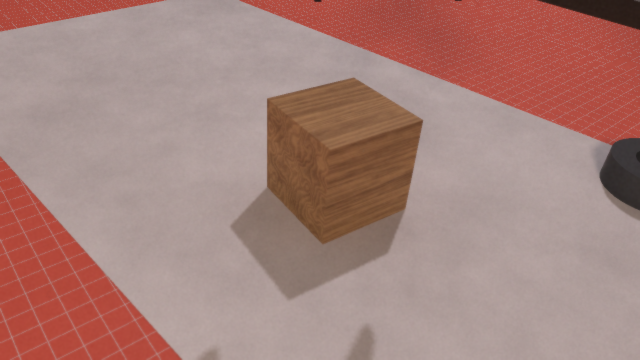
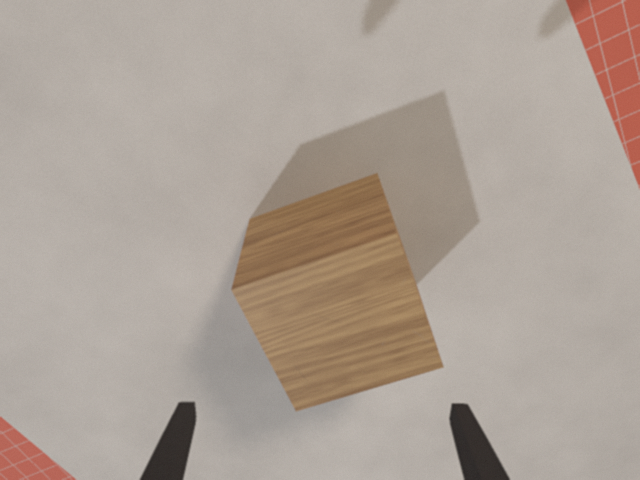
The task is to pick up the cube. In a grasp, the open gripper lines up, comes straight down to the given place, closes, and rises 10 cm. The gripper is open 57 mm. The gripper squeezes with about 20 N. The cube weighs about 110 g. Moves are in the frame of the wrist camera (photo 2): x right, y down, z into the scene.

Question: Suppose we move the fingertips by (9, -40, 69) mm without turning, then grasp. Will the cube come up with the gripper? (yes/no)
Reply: no

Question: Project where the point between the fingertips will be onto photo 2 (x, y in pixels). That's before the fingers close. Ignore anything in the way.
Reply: (346, 234)
